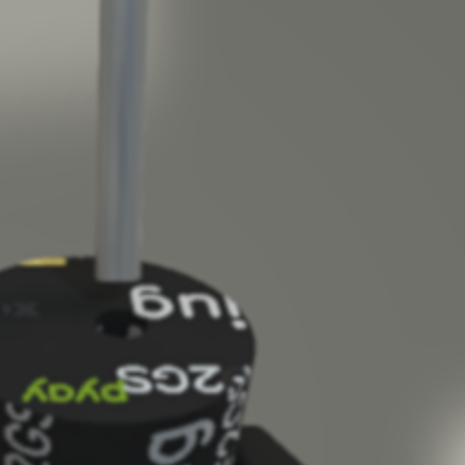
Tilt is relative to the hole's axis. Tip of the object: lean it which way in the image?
Left
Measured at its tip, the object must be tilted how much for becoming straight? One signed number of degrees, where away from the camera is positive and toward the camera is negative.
+21°
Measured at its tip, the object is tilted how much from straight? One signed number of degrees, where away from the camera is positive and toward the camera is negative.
-21°
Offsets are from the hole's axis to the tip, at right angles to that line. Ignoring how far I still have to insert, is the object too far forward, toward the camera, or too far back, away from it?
It's too far back.
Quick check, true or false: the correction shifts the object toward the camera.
True
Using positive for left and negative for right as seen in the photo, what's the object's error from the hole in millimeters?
+0.8 mm
